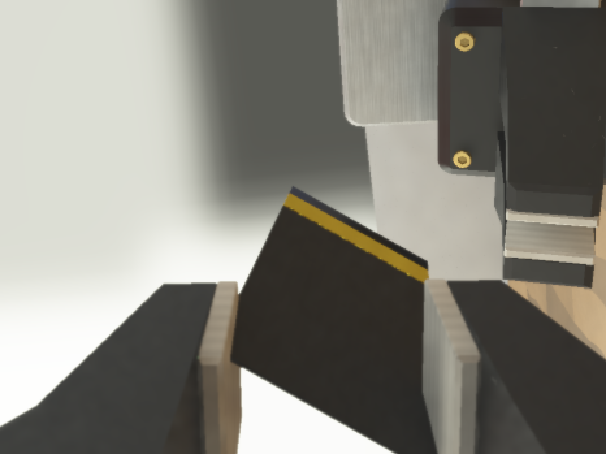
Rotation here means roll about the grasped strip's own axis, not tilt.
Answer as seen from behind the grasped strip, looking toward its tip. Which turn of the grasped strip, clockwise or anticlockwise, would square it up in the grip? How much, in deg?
Anticlockwise, 29°
